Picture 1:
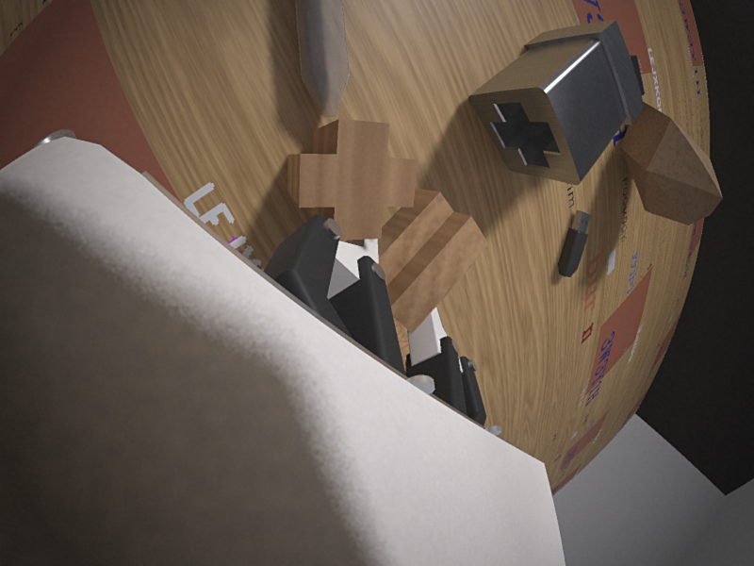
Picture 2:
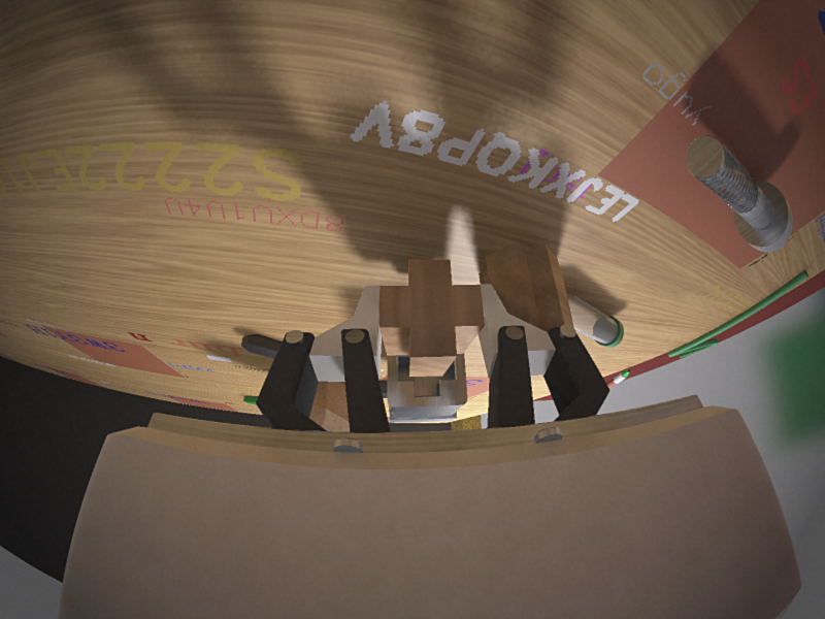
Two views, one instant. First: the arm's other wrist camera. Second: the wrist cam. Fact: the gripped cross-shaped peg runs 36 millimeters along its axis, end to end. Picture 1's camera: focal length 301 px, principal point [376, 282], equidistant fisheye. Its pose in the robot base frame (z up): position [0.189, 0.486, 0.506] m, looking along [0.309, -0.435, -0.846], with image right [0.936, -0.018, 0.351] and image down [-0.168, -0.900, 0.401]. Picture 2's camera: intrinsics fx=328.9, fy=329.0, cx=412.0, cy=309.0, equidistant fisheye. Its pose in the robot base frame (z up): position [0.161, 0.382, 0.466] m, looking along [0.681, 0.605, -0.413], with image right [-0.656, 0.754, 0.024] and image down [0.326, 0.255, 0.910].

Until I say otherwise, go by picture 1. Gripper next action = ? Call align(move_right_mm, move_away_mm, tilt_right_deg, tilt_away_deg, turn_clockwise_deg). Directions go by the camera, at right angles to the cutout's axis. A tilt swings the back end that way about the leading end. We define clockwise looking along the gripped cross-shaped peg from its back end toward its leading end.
align(-2.8, -1.5, -3, 4, 0)
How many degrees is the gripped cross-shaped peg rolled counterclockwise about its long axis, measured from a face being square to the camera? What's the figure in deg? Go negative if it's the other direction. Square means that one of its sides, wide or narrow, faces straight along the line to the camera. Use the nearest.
-35
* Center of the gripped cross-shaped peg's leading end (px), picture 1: [451, 221]
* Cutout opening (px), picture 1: [523, 136]
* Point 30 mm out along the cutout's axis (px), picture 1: [474, 186]
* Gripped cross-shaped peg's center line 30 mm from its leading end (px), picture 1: [390, 289]
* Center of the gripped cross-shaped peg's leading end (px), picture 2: [424, 338]
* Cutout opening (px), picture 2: [426, 367]
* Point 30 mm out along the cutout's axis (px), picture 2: [430, 349]
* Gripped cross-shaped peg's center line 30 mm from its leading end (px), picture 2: [430, 312]
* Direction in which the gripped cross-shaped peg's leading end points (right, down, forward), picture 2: [-0.02, 0.34, 0.94]
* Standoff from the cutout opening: 44 mm
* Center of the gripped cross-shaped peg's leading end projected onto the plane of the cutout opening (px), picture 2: [420, 368]
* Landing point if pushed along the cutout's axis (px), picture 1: [527, 143]
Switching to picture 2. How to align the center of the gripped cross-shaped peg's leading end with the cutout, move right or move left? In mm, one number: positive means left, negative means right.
-3
